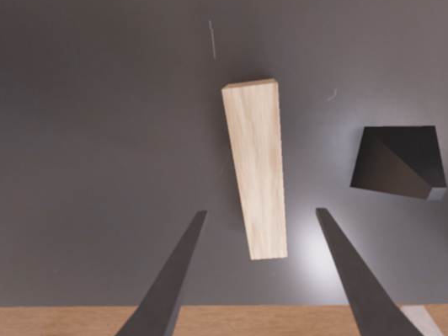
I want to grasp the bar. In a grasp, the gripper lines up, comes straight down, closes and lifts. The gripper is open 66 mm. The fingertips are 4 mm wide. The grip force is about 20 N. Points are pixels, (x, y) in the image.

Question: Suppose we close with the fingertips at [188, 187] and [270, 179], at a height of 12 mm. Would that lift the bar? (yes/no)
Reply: no
